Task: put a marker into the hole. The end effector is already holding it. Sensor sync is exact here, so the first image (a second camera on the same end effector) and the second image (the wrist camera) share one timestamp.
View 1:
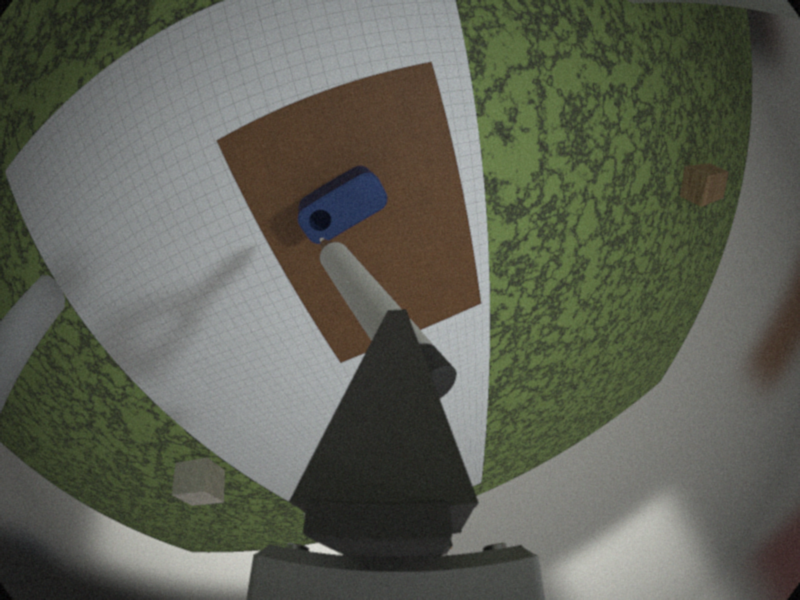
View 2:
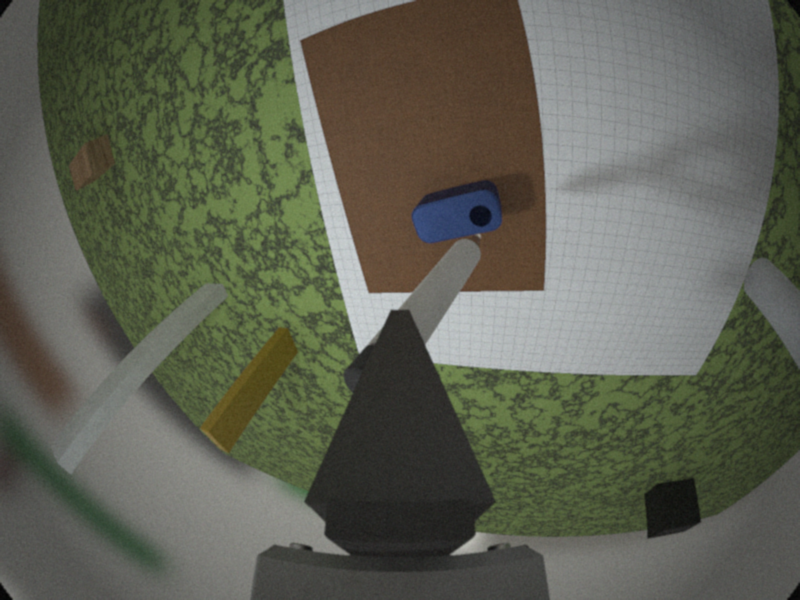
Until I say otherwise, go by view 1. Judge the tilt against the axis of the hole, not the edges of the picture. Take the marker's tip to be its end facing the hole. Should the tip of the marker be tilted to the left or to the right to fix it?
The tip should be tilted to the right.
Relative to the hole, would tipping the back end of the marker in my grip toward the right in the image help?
No
